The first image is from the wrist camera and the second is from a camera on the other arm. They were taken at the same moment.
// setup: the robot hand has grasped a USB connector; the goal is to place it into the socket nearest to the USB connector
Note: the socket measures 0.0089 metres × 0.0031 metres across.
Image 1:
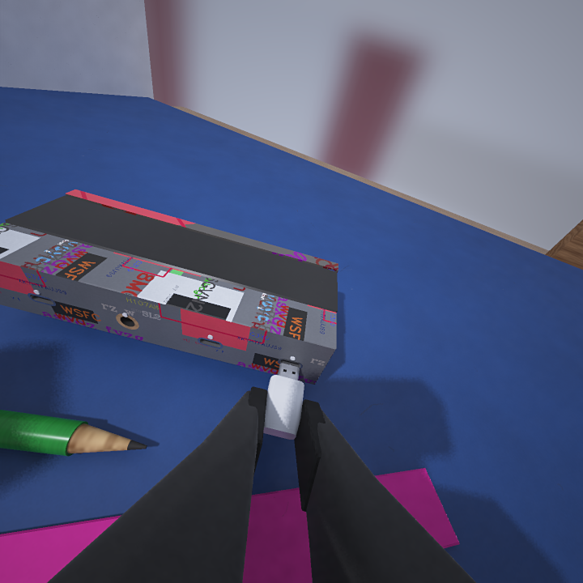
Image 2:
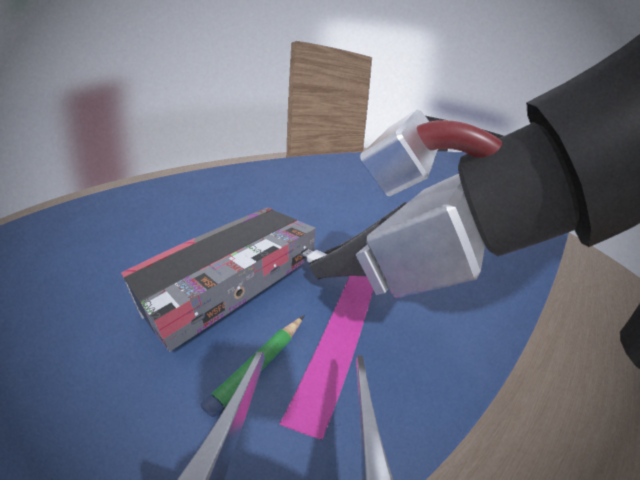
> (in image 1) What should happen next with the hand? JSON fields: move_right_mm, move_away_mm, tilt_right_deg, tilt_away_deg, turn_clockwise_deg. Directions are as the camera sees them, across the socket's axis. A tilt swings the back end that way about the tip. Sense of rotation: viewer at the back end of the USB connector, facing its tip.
{"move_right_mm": 0.0, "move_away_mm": 0.1, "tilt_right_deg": 0, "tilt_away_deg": 0, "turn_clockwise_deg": 0}
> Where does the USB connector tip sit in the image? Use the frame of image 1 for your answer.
(289, 366)
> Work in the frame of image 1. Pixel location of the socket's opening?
(290, 363)
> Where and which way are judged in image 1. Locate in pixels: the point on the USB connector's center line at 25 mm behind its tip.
(278, 430)
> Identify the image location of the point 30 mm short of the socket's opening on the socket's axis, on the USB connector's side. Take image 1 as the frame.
(277, 442)
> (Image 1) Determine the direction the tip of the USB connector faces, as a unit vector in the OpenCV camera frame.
[0.14, -0.64, 0.76]
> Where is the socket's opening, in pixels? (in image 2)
(304, 251)
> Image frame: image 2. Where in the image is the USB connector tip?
(305, 252)
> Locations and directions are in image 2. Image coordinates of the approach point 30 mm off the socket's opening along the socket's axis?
(334, 266)
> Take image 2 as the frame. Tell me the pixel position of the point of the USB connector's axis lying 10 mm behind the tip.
(315, 257)
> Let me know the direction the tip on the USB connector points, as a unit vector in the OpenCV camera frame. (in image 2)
[-0.80, -0.35, 0.49]
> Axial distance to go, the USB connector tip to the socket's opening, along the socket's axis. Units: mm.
1 mm
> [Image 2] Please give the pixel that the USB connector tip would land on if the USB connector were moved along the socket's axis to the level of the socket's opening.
(304, 251)
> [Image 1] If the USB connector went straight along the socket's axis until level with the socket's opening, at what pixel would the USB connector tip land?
(290, 363)
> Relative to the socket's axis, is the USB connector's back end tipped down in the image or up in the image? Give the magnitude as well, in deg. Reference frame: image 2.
Down, 1°
